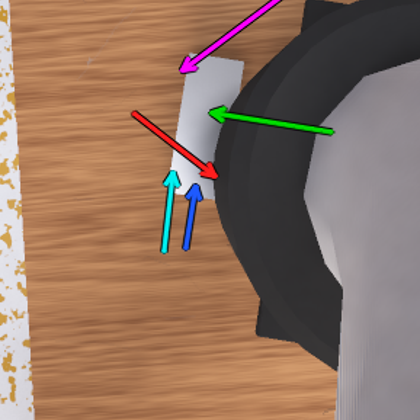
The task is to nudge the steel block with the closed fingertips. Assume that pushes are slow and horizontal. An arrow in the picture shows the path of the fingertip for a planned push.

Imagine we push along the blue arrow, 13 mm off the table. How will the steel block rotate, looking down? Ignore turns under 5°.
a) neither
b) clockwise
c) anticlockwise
a
